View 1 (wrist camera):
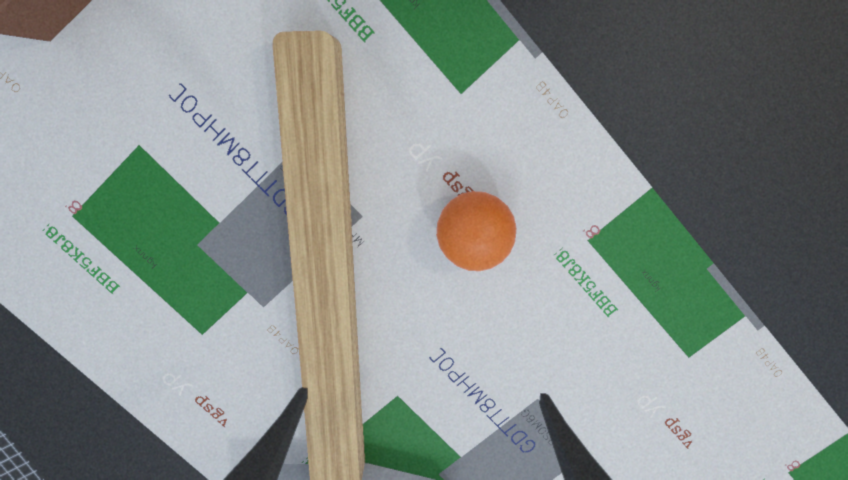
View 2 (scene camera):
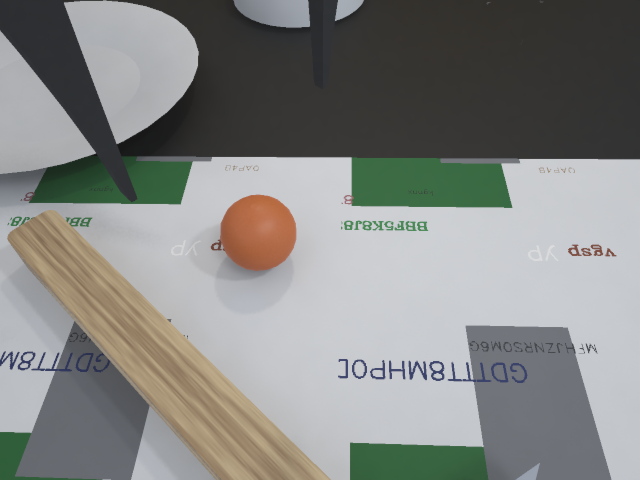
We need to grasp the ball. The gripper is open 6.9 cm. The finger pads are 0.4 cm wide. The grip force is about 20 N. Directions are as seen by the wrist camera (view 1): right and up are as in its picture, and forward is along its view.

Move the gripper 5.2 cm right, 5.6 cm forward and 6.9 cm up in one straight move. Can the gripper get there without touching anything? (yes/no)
yes

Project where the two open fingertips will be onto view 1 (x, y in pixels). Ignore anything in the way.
[468, 181] and [640, 185]

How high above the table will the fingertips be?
3.0 cm

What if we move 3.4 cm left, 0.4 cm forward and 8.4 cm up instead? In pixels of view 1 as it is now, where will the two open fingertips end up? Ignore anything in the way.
[200, 115] and [425, 120]

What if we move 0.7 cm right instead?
[330, 392] and [562, 398]
